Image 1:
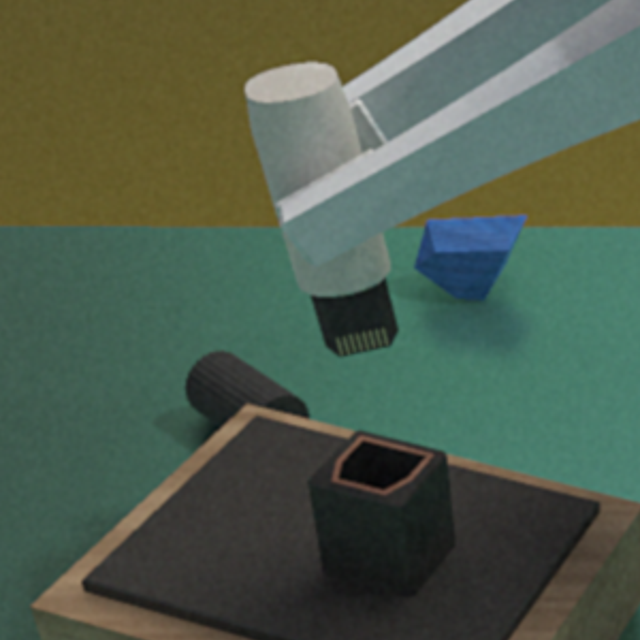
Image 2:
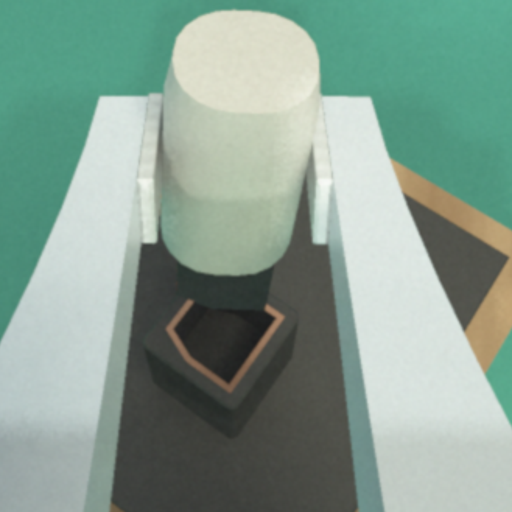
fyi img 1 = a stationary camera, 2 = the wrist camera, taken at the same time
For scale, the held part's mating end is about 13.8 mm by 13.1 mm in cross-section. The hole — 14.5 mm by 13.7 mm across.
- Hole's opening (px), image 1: (378, 466)
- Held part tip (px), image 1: (362, 336)
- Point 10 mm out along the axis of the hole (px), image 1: (372, 423)
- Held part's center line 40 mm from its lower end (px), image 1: (303, 125)
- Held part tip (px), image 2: (220, 267)
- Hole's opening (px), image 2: (221, 328)
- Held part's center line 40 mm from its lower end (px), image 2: (241, 101)
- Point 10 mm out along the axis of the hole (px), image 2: (220, 309)
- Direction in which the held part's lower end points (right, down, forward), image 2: [-0.06, 0.62, 0.78]
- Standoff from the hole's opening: 29 mm
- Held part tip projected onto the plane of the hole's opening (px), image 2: (222, 329)
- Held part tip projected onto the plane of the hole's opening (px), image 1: (379, 465)
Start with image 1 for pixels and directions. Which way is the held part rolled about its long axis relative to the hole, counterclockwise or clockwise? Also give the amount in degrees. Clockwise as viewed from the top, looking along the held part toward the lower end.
Counterclockwise, 35 degrees
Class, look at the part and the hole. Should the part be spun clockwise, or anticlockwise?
clockwise
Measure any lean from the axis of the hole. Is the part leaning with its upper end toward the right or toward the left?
Its upper end is leaning toward the left.
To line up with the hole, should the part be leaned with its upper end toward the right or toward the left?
Its upper end should be leaned toward the right.
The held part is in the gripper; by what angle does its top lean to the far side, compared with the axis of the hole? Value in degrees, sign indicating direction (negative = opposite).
4
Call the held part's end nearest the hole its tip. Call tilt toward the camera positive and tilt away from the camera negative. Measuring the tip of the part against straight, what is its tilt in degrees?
+4°
